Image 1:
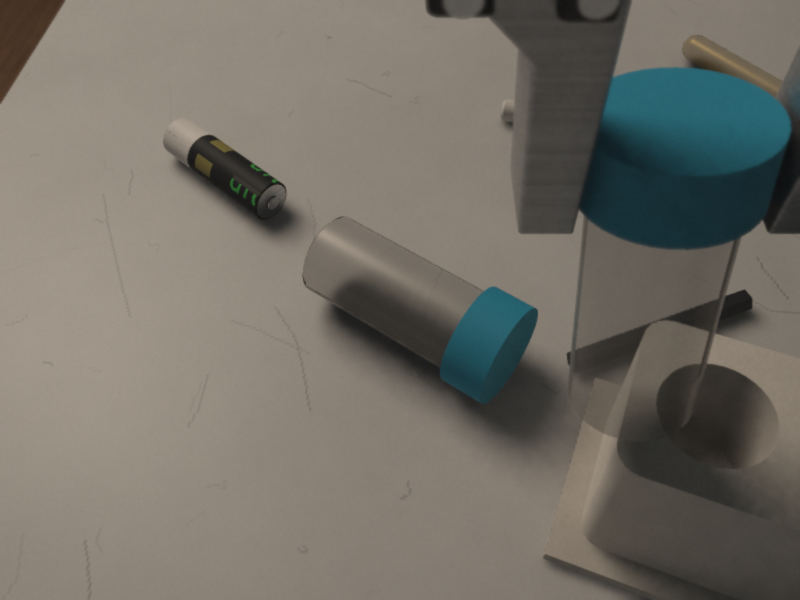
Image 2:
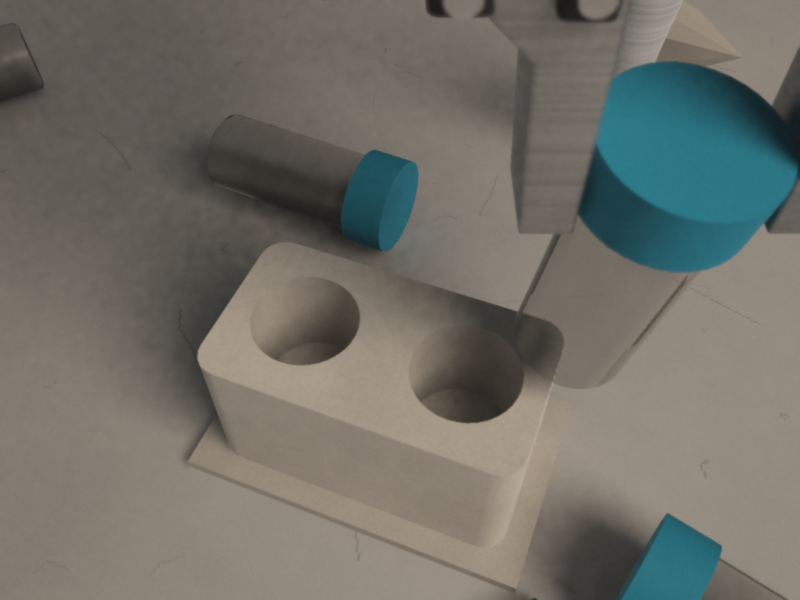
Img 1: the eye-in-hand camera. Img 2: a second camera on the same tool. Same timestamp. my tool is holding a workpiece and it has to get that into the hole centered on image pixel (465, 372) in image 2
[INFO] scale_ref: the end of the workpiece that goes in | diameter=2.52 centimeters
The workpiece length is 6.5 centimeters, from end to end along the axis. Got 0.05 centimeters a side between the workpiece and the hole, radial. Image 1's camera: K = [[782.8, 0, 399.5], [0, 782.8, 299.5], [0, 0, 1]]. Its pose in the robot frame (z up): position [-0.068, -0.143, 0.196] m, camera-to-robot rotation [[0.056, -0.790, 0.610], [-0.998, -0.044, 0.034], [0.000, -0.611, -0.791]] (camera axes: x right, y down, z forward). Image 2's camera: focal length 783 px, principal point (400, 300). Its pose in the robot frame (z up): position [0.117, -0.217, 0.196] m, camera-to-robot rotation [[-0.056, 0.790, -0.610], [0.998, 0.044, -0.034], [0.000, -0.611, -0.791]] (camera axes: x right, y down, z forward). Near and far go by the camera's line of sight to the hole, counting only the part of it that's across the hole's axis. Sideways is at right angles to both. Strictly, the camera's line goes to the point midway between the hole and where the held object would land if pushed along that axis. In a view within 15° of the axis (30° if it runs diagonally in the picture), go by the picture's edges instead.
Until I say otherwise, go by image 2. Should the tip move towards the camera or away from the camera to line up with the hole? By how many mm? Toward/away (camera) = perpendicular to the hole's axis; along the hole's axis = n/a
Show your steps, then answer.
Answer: Image 2: tip at (570, 337), hole at (465, 372)
Image 1: tip at (630, 394), hole at (717, 413)
Let g be the gap along the axis, d the offset away from image 2's camera, and s the offset to the right in image 2
s ≈ 20.8 mm
In image 2 it looks 10.5 mm out along the axis: 0.54 g + 0.84 d - 0.09 s = 10.5
In image 1 it looks -5.7 mm out along the axis: 0.59 g - 0.74 d - 0.33 s = -5.7
Solving: g = 11.3 mm, d = 7.5 mm
Answer: 7.5 mm towards
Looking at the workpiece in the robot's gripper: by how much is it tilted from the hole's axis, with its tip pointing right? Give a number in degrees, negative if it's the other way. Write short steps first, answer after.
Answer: Tip at (570, 337)
50 mm back along its center line: (656, 198)
If it were straight, that would be at (622, 164)
The difference has a component of 38.7 px right
At about 6.29 px/mm, that's 38.7 / 6.29 = 6.2 mm
Its top leans asin(6.2 / 50) = 7° that way, so its tip points left
Answer: -7
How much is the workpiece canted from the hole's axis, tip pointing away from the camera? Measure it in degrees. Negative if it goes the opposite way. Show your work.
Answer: Tip at (570, 337)
50 mm back along its center line: (656, 198)
If it were straight, that would be at (622, 164)
The difference has a component of 24.2 px towards the camera
At about 4.15 px/mm, that's 24.2 / 4.15 = 5.8 mm
Its top leans asin(5.8 / 50) = 7° that way, so its tip points away from the camera
Answer: +7
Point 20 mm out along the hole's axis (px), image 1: (749, 363)
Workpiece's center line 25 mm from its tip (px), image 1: (645, 307)
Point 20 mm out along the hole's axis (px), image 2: (472, 320)
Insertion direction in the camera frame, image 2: [0.00, 0.61, 0.79]
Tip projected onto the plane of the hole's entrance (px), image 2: (561, 365)
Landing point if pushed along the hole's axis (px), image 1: (617, 420)
